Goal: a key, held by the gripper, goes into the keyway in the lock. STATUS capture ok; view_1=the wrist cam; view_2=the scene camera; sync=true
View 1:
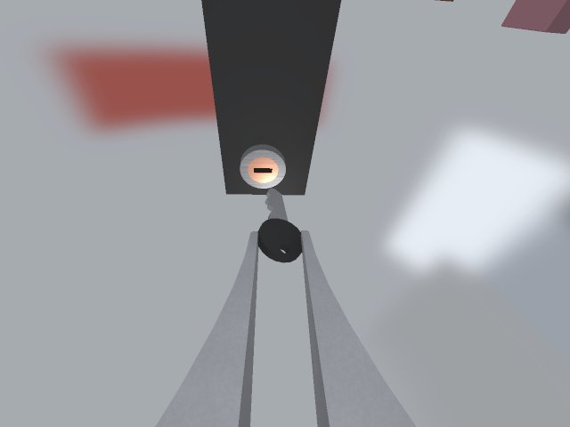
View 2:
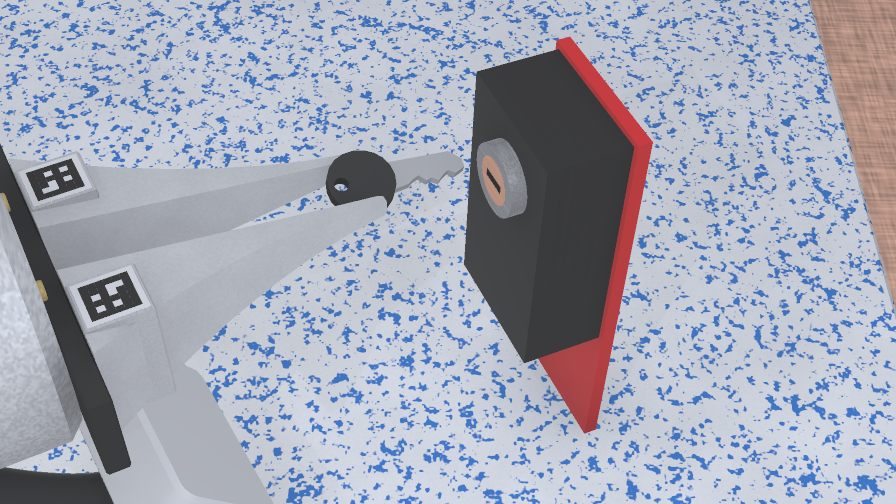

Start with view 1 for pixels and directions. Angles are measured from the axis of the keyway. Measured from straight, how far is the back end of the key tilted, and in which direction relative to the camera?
3°, away from the camera

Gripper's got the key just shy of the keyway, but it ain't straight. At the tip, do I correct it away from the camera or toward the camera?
Away

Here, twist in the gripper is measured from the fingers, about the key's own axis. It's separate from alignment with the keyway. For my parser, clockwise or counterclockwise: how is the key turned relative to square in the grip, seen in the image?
clockwise

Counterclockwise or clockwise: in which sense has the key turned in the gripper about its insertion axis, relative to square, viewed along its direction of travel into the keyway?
Clockwise

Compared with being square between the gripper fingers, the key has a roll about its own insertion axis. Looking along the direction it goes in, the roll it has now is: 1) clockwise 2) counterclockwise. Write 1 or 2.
1

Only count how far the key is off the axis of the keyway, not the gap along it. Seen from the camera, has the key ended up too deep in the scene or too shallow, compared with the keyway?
Too deep

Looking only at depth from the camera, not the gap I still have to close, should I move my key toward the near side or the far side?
Toward the near side.

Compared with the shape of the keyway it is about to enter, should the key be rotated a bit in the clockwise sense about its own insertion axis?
No

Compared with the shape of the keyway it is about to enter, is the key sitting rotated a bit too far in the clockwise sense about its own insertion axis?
Yes

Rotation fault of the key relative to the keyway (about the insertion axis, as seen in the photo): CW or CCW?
CW

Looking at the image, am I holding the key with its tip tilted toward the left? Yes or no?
Yes

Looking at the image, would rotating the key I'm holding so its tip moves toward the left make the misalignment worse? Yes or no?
Yes

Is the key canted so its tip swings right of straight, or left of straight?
Left

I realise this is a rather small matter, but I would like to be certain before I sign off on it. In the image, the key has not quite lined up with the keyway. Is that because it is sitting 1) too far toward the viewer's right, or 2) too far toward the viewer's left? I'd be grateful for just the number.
1
